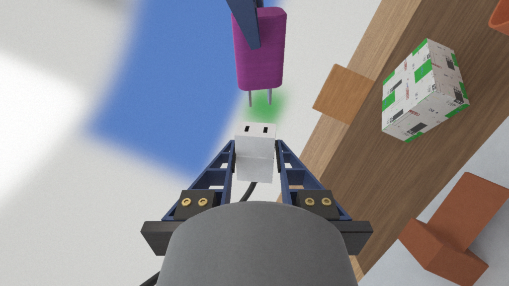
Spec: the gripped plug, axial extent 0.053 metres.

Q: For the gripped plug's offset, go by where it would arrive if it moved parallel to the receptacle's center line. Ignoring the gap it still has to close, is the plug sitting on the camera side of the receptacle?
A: No
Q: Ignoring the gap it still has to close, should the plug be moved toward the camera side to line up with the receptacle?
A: Yes
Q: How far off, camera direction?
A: 4.3 mm too far from the camera.
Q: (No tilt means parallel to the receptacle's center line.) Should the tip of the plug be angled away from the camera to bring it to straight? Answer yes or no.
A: no
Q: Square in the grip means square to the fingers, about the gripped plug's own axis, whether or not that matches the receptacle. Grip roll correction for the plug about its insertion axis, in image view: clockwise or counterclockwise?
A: clockwise
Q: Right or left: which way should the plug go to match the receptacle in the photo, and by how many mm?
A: Left, 2.1 mm
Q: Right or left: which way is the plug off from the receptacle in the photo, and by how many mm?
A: Right, 2.1 mm
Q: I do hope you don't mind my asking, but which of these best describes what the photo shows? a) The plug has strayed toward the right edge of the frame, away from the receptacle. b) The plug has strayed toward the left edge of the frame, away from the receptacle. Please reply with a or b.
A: a
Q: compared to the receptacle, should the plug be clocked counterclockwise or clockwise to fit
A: clockwise
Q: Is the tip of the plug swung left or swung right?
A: It's swung right.
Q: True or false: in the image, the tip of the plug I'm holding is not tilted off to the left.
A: True
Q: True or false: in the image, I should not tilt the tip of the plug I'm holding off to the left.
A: False
